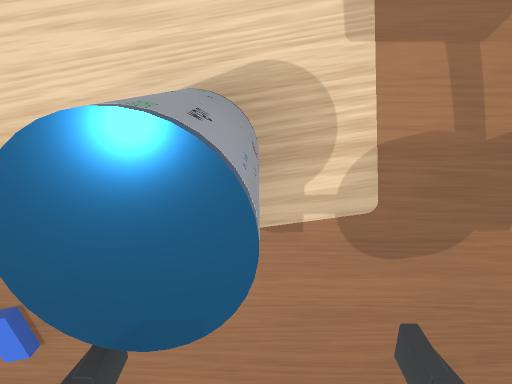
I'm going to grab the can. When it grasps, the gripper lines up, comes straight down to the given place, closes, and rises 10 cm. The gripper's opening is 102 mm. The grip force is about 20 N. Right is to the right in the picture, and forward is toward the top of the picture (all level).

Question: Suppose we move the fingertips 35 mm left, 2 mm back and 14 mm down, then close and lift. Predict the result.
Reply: The fingers miss it, and close on air.

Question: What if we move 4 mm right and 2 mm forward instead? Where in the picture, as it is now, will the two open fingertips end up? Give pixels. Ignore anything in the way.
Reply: [134, 337] and [406, 335]
